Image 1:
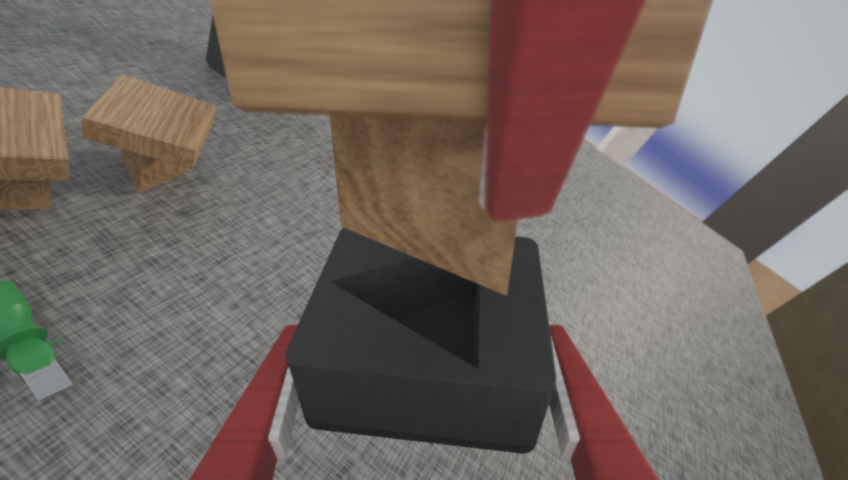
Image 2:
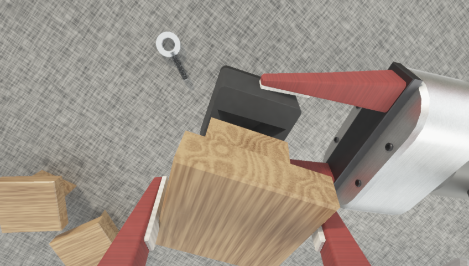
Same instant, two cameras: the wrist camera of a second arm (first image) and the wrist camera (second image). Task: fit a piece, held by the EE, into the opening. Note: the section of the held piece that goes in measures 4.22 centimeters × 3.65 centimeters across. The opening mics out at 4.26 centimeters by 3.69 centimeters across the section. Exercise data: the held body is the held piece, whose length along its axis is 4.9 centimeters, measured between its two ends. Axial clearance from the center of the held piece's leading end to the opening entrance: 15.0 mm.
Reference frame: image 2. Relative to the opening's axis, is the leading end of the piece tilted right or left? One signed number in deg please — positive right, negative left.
5
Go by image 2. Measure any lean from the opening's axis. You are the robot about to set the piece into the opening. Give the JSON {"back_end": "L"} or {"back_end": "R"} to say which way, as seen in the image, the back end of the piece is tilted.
{"back_end": "L"}
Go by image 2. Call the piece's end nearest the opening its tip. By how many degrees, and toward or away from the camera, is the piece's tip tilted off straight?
2 degrees, away from the camera.
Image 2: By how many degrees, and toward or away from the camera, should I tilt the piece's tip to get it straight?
2 degrees, toward the camera.
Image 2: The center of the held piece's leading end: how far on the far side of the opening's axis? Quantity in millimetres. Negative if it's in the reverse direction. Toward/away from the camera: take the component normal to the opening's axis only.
-5
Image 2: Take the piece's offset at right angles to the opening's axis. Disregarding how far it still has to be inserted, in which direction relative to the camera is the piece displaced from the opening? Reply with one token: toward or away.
toward
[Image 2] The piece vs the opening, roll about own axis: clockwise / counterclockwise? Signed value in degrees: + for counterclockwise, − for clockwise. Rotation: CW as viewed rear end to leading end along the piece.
1
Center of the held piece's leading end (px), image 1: [446, 232]
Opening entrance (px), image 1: [428, 289]
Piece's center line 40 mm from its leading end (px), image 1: [455, 39]
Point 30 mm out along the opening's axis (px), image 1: [430, 181]
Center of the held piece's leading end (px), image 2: [242, 146]
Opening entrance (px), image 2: [245, 135]
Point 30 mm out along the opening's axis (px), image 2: [247, 172]
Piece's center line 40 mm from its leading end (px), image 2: [235, 209]
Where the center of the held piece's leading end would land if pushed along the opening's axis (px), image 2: [241, 129]
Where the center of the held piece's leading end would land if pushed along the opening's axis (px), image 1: [444, 281]
